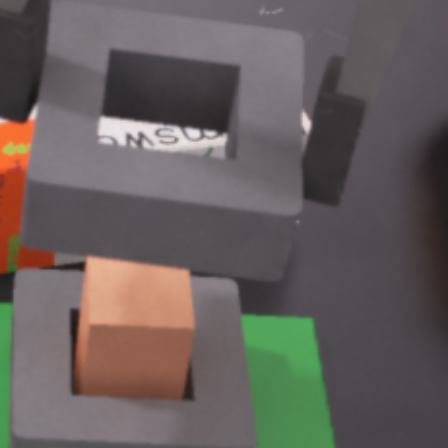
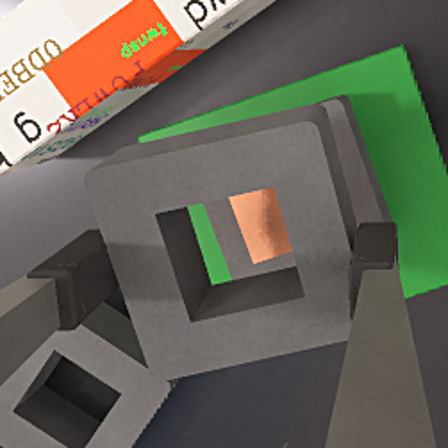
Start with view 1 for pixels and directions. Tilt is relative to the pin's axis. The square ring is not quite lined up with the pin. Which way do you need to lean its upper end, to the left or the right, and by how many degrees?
To the left, 1.5°

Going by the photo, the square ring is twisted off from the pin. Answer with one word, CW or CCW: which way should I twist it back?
CCW

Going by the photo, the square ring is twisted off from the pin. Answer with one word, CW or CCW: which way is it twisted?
CW

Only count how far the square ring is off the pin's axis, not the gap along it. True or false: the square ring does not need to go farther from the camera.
True

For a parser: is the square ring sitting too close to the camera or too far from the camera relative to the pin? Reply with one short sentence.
It is too far from the camera.

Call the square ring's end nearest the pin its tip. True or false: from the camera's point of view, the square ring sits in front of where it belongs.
False

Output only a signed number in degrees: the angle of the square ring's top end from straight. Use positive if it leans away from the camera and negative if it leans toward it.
-7.0

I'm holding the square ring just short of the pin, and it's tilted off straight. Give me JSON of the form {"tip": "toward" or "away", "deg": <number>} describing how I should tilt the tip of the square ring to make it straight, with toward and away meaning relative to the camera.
{"tip": "toward", "deg": 7.0}

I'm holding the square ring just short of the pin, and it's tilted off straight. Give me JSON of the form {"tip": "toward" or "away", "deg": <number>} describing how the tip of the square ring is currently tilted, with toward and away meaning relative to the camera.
{"tip": "away", "deg": 7.0}

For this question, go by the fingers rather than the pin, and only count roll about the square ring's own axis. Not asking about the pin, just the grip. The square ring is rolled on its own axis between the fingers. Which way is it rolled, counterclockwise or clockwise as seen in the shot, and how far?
Counterclockwise, 11.3°
